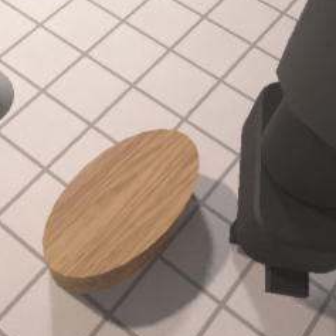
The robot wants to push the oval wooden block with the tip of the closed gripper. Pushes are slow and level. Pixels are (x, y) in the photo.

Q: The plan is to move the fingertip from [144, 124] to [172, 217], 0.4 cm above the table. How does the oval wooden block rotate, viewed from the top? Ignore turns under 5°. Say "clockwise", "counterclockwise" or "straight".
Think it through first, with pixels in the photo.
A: In the photo, it goes mostly down.
The center of mass is at [123, 210]. Projected to the push's height, it's at [122, 219].
The push's line passes right of the center of mass.
Pushing down, right of the center of mass, turns it clockwise.
Answer: clockwise
